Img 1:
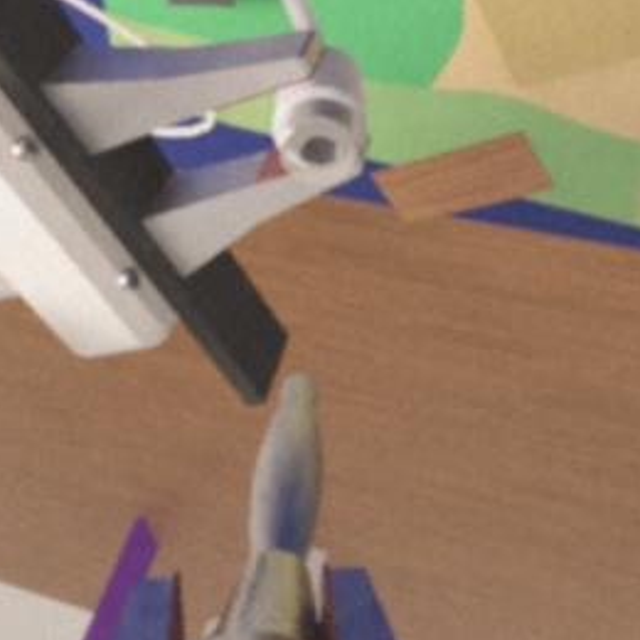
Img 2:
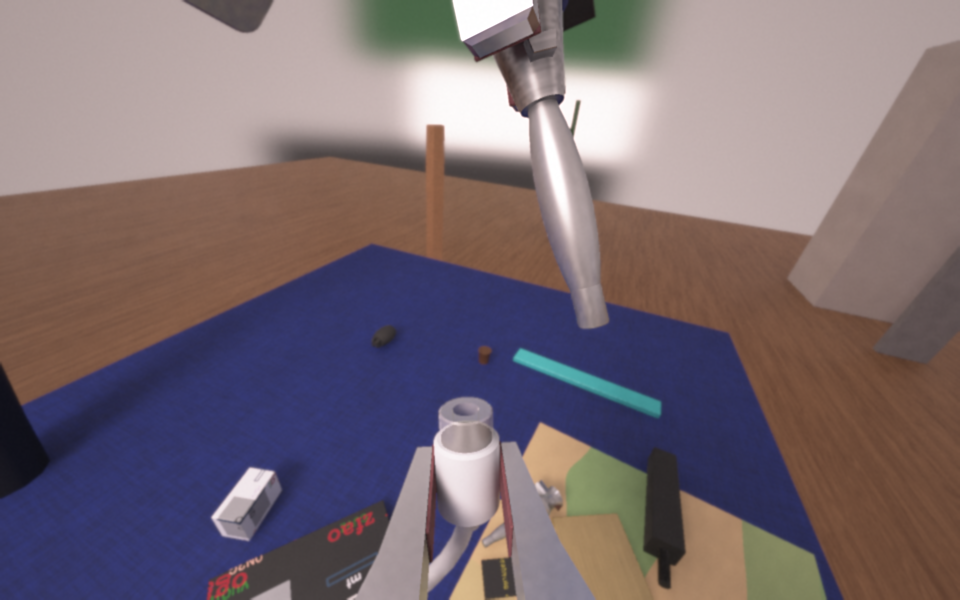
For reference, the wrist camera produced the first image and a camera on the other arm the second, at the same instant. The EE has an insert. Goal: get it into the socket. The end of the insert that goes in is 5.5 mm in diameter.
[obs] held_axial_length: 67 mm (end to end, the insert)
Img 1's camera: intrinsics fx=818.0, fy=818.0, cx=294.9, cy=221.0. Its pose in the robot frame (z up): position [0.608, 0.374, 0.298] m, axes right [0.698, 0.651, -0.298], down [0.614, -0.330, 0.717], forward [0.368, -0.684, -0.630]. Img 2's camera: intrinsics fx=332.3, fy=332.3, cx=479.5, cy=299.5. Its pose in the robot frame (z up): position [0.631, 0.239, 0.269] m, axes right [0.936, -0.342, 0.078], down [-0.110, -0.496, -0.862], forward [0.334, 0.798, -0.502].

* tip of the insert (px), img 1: (300, 387)
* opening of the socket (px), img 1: (319, 153)
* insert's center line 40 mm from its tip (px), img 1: (275, 582)
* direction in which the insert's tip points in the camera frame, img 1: [0.07, -0.35, 0.93]
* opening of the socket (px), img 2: (465, 409)
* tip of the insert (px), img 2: (593, 323)
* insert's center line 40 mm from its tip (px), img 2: (541, 102)
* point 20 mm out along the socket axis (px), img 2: (463, 328)
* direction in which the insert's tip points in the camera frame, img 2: [0.26, 0.96, 0.11]
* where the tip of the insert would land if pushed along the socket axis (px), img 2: (588, 441)
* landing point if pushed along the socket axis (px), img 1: (305, 289)

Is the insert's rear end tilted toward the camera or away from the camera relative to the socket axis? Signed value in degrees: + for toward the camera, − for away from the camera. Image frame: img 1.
+14.4

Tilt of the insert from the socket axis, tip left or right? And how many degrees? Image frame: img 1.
right, 2.4°

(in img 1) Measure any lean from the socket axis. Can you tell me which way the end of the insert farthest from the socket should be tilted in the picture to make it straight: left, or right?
Right

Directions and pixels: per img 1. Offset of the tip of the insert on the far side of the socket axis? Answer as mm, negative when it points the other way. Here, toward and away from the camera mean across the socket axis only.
+28.4

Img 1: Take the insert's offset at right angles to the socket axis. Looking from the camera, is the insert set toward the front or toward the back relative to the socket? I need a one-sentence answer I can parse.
It is set toward the back.
